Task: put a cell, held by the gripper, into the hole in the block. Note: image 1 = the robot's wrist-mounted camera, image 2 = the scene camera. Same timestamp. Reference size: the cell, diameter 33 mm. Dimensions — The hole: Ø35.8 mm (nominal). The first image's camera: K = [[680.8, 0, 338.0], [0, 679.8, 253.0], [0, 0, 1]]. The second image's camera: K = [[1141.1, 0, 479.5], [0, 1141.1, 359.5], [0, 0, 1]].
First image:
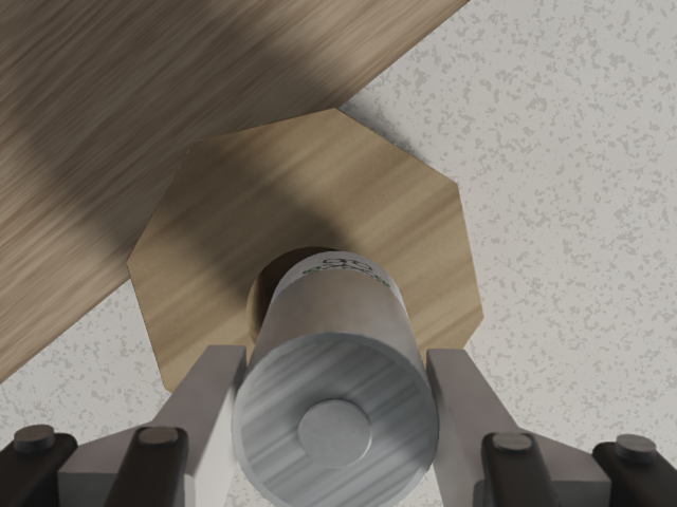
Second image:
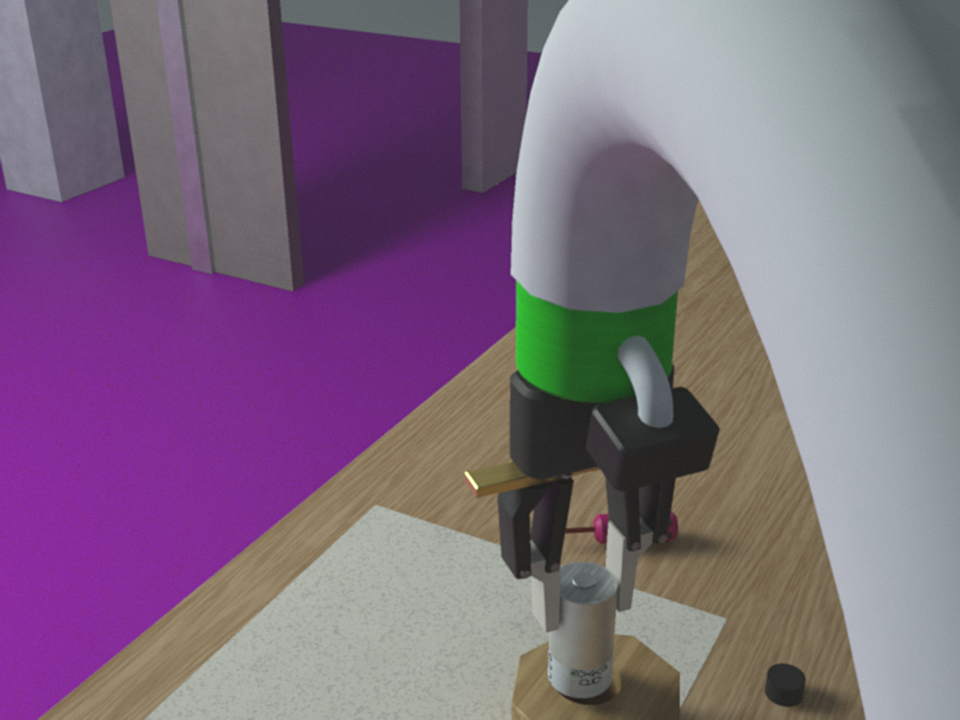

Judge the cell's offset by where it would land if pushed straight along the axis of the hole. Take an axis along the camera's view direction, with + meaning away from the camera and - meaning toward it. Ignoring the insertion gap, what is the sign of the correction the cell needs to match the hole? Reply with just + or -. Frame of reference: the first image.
+
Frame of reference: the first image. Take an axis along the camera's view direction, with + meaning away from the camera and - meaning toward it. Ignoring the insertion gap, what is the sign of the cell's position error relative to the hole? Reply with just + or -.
-
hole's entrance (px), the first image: [315, 314]
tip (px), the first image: [337, 316]
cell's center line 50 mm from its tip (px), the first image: [335, 402]
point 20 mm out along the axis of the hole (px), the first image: [312, 341]
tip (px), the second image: [579, 675]
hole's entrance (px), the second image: [587, 680]
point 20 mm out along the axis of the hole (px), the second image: [588, 650]
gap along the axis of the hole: 6.7 mm
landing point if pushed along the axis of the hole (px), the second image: [579, 685]
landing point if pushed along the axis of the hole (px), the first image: [337, 308]
